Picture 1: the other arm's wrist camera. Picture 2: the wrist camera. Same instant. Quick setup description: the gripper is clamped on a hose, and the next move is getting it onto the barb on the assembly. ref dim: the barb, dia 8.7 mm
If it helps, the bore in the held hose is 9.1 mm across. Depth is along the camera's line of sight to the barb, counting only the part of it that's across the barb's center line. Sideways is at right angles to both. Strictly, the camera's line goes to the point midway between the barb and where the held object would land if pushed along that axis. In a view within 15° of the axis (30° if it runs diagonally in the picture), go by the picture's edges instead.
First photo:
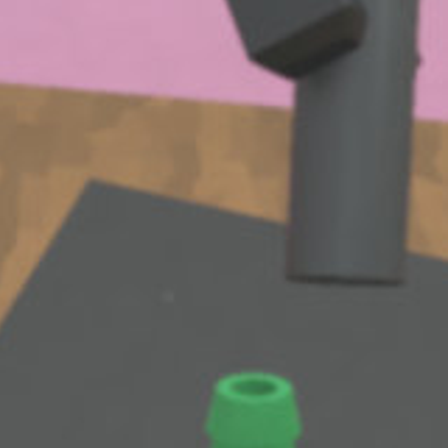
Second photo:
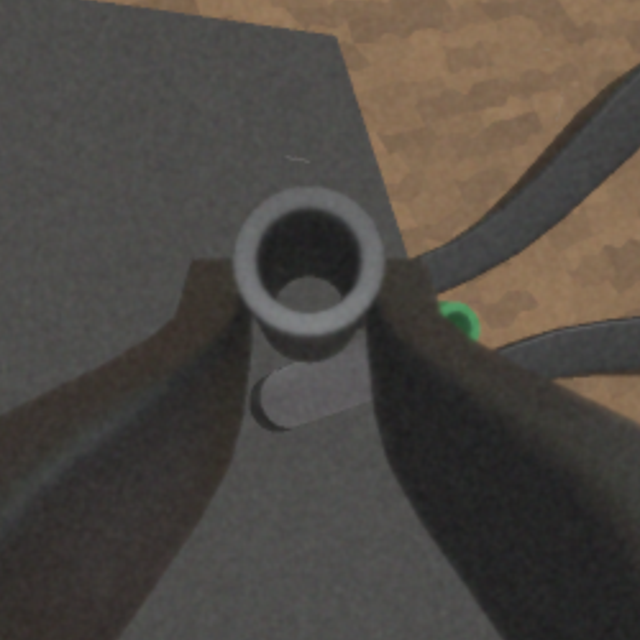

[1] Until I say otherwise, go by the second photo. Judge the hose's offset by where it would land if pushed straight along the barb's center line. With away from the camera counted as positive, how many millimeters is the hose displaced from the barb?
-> -20.0 mm
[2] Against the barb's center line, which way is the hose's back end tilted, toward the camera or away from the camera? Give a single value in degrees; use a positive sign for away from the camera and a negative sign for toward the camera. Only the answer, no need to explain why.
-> -20
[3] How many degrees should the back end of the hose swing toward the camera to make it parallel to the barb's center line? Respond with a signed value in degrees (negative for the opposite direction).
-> -20
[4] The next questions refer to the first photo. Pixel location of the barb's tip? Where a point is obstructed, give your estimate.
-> x=254, y=387
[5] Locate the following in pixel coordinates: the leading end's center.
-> x=344, y=282
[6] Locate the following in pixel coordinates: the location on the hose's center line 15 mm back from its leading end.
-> x=352, y=137
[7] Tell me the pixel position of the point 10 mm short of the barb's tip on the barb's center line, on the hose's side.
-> x=256, y=282
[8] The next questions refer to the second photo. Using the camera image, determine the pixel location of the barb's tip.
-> x=457, y=326
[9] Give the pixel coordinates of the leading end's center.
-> x=309, y=312
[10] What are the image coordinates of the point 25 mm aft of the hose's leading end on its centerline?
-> x=309, y=292
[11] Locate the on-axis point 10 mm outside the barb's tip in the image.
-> x=491, y=312
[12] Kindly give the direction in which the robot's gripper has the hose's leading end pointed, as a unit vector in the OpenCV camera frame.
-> [-0.04, 0.18, 0.98]
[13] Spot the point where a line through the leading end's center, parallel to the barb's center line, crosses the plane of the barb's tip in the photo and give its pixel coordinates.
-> x=299, y=318
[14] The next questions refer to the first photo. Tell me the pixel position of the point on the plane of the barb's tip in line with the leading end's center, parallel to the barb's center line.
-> x=342, y=317
